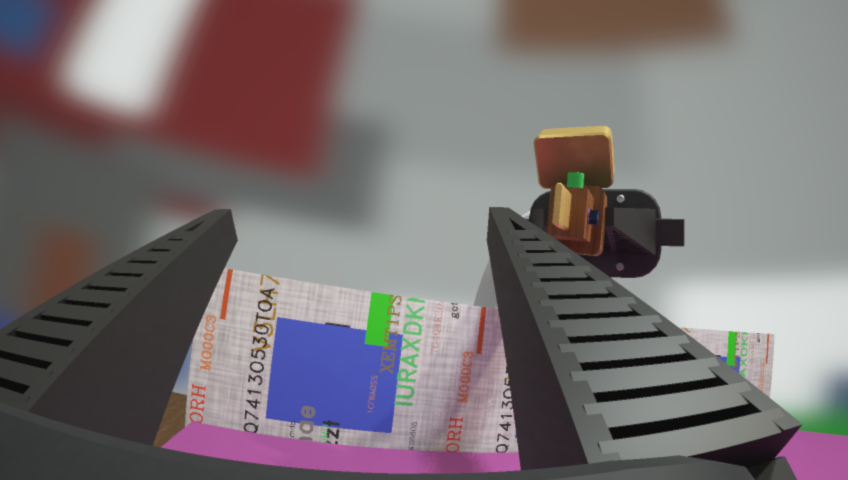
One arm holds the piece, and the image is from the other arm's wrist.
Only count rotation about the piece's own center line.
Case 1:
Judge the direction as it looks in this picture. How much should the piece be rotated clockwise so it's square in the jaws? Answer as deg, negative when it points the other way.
-4.8
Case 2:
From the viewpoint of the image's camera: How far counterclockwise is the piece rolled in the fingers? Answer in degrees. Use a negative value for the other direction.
-4.8
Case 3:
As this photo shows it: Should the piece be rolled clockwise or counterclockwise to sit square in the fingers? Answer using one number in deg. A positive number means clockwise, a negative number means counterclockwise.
-4.8
